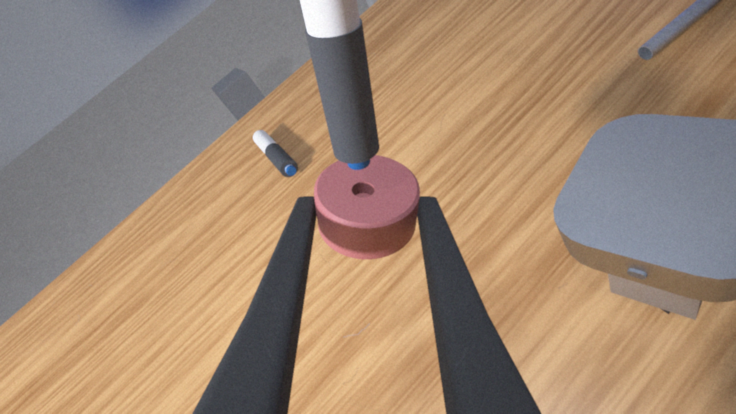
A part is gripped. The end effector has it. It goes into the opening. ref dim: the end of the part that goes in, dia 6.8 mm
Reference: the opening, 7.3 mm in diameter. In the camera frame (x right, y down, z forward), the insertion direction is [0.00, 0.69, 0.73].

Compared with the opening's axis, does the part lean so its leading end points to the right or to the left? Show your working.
Leading end at (359, 162)
30 mm back along its center line: (341, 66)
If it were straight, that would be at (357, 67)
The difference has a component of 16.4 px to the left
At about 4.12 px/mm, that's 16.4 / 4.12 = 4.0 mm
Its rear end leans asin(4.0 / 30) = 8° that way, so its leading end points to the right
So: right
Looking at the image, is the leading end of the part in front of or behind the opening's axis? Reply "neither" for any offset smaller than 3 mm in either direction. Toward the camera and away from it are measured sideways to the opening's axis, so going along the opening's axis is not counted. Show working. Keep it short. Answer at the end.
Leading end at (359, 162), opening at (363, 189)
Gap along the axis ≈ 11.6 mm
Pushed straight in, it lands at (359, 191)
Its miss has a component of 2.1 px toward the viewer
Scale that way ≈ 2.21 px/mm
Offset = 2.1 / 2.21 = 1.0 mm
So: neither
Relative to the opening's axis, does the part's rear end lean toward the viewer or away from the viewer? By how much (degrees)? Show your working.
If it were straight, the part would be seen about 50° from end-on
It's seen about 52° from end-on
Its rear end leans 52 - 50 = 2° away from the viewer, so its leading end points toward the viewer
So: 2° away
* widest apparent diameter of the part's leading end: 23 px
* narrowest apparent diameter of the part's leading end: 14 px
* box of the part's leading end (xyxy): [347, 155, 370, 170]
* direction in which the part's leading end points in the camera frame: [0.13, 0.70, 0.70]
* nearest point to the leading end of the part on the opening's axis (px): (362, 160)
